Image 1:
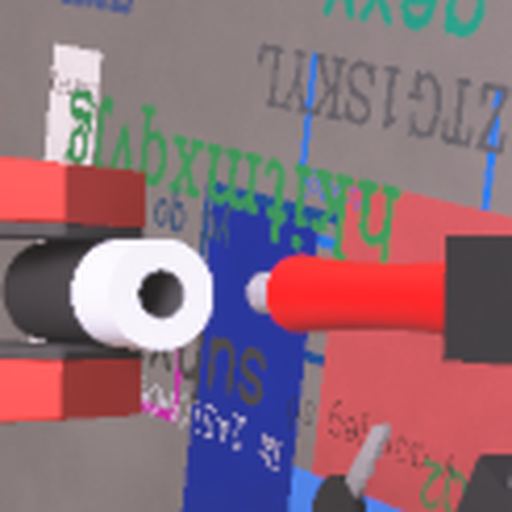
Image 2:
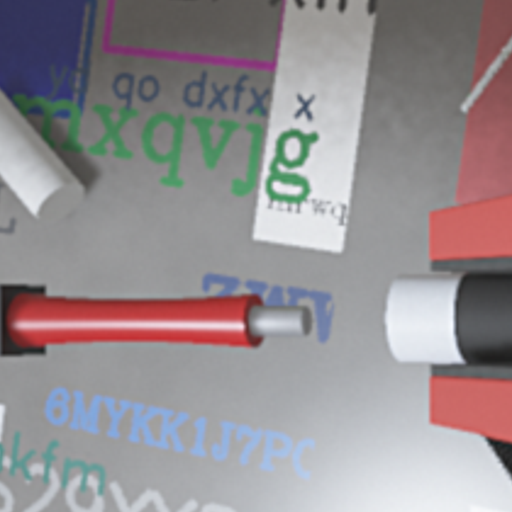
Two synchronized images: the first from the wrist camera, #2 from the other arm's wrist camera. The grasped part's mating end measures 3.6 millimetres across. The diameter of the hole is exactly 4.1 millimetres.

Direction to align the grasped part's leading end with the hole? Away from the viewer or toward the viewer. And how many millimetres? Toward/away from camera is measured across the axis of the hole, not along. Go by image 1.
Toward, 3.2 mm
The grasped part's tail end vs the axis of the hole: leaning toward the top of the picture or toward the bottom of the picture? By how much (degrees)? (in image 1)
0°
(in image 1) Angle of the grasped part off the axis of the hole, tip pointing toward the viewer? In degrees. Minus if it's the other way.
-2
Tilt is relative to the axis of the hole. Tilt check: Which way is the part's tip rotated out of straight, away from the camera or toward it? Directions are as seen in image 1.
The tip is rotated 2° away from the camera.
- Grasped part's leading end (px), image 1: [265, 292]
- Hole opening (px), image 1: [161, 294]
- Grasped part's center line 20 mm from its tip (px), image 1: [380, 296]
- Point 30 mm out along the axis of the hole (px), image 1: [329, 299]
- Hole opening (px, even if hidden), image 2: [403, 317]
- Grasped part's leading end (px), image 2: [307, 320]
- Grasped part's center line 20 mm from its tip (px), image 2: [153, 320]
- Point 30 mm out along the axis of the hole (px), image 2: [165, 317]
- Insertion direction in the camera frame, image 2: [0.96, 0.00, -0.26]
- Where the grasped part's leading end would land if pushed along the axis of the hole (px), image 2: [412, 321]
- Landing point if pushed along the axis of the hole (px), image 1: [195, 291]
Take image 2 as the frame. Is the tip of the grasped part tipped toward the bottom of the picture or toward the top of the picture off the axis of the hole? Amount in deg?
0°
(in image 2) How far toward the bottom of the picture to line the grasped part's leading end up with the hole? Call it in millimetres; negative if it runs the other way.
-0.4
